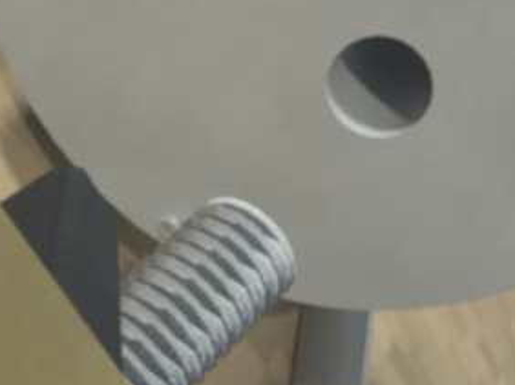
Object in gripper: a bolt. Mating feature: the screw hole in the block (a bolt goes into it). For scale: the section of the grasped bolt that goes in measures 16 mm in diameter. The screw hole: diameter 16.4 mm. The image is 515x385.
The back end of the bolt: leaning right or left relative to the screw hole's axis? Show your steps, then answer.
Tip at (247, 245)
20 mm back along its center line: (147, 344)
If it were straight, that would be at (173, 347)
The difference has a component of 23.9 px left
At about 8.39 px/mm, that's 23.9 / 8.39 = 2.8 mm
Its back end leans asin(2.8 / 20) = 8° that way, so its tip points right
So: Left

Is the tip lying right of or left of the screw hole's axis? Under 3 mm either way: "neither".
neither

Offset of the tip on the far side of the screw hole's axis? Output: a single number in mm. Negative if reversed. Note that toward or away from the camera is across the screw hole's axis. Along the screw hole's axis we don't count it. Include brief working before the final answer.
Tip at (247, 245), screw hole at (377, 89)
Gap along the axis ≈ 39.1 mm
Pushed straight in, it lands at (354, 98)
Its miss has a component of 20.8 px away from the camera
Scale that way ≈ 6.11 px/mm
Offset = 20.8 / 6.11 = 3.4 mm
So: 3.4

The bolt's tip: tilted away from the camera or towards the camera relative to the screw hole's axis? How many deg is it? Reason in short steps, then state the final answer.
Tip at (247, 245)
20 mm back along its center line: (147, 344)
If it were straight, that would be at (173, 347)
The difference has a component of 16.4 px away from the camera
At about 4.7 px/mm, that's 16.4 / 4.7 = 3.5 mm
Its back end leans asin(3.5 / 20) = 10° that way, so its tip points towards the camera
So: Towards, 10°

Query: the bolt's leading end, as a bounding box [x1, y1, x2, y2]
[204, 198, 294, 288]

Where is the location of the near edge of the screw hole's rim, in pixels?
(409, 44)

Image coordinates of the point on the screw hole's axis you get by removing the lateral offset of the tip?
(272, 238)

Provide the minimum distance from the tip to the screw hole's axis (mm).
4.0 mm
